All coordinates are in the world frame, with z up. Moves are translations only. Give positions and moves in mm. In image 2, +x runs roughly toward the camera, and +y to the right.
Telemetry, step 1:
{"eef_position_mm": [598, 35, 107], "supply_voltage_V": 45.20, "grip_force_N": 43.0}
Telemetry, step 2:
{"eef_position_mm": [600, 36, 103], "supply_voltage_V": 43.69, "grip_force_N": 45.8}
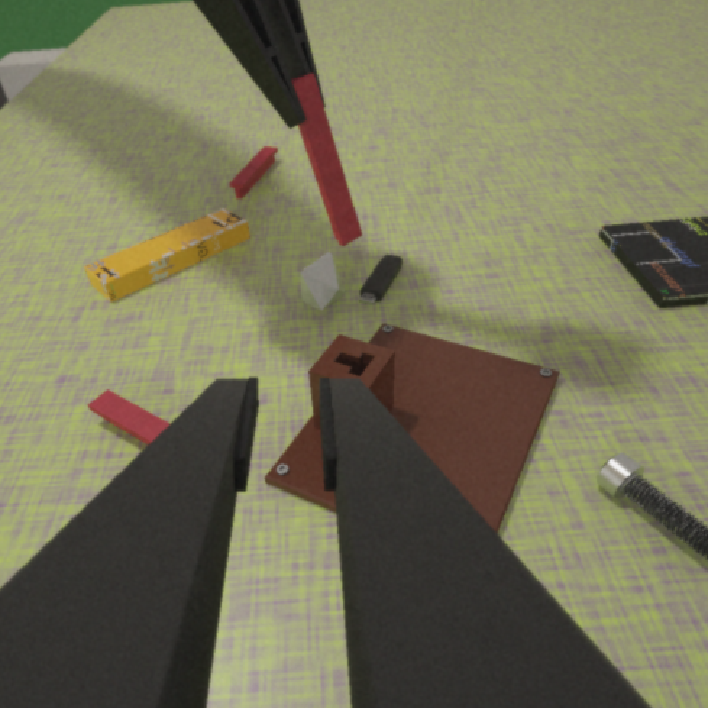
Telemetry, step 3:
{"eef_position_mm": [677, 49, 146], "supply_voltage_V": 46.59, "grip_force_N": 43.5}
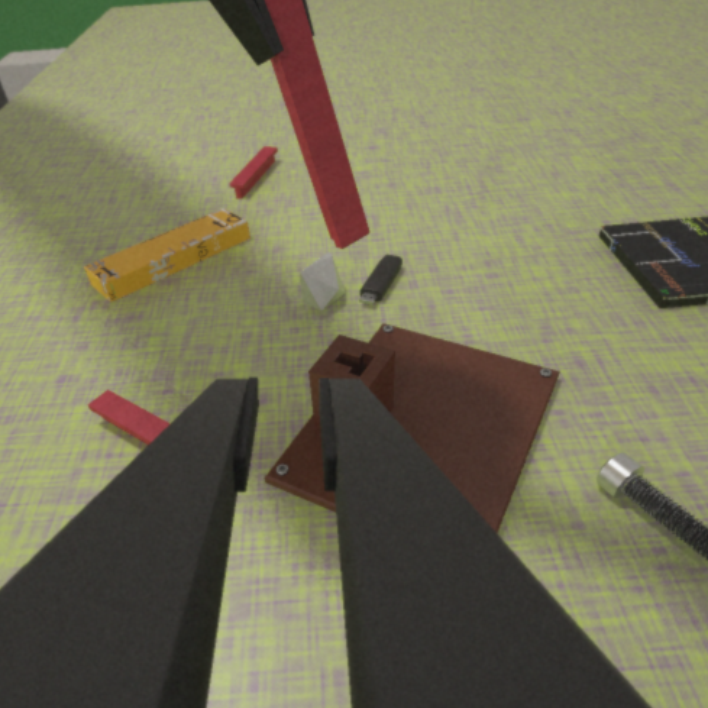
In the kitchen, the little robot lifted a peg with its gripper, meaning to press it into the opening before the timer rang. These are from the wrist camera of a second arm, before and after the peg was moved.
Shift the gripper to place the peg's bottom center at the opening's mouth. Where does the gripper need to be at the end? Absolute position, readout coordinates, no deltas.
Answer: [674, 49, 92]
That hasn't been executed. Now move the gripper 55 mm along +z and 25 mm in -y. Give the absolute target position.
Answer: [677, 24, 201]
